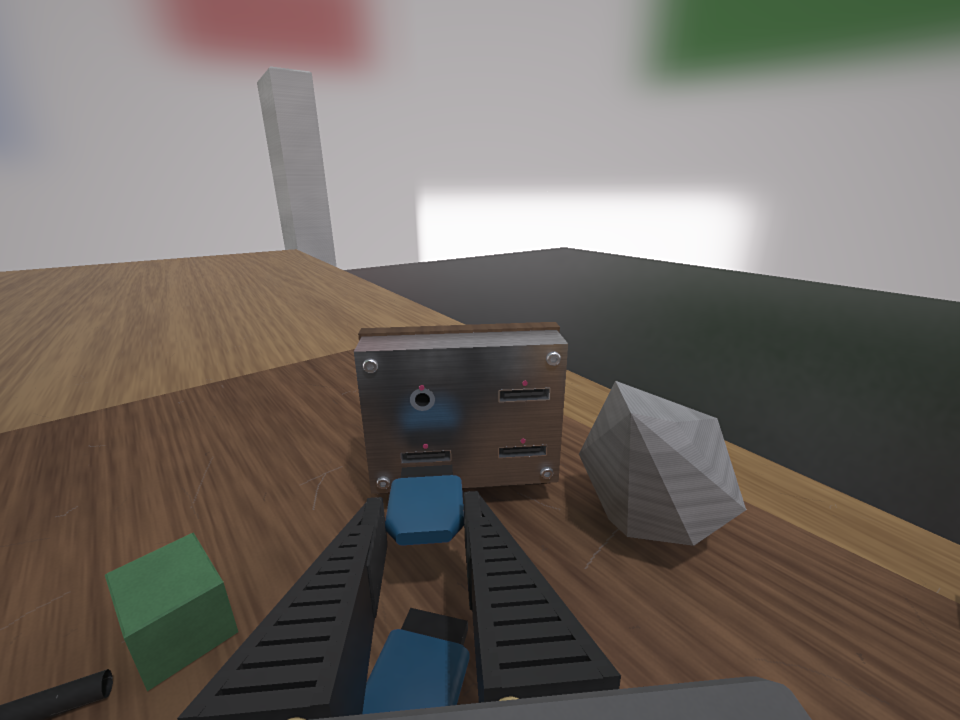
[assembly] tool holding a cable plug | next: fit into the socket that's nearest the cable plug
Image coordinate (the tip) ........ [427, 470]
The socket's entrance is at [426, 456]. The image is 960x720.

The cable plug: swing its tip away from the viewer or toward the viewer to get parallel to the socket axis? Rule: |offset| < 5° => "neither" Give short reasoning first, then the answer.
Tip at [427, 470]
30 mm back along its center line: [424, 525]
If it were straight, that would be at [425, 526]
The difference has a component of 1.5 px toward the viewer
At about 2.49 px/mm, that's 1.5 / 2.49 = 0.6 mm
Its back end leans asin(0.6 / 30) = 1° that way, so its tip points away from the viewer
=> neither
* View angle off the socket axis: 34°
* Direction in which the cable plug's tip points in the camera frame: [-0.08, -0.35, 0.93]
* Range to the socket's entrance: 18.1 cm
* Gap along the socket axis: 9.4 mm
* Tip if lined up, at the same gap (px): [425, 470]
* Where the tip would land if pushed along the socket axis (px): [428, 456]
